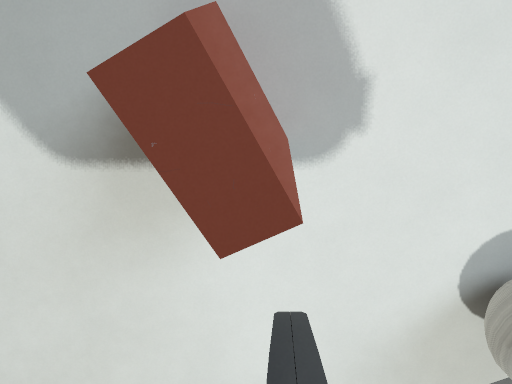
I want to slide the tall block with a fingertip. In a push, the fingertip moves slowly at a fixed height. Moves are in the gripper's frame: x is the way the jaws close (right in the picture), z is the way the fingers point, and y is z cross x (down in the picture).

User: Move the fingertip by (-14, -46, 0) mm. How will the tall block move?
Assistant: It slides along with almost no turn.

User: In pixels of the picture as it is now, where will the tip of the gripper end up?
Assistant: (246, 202)

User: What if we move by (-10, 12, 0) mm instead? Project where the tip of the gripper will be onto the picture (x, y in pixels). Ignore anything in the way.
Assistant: (259, 343)
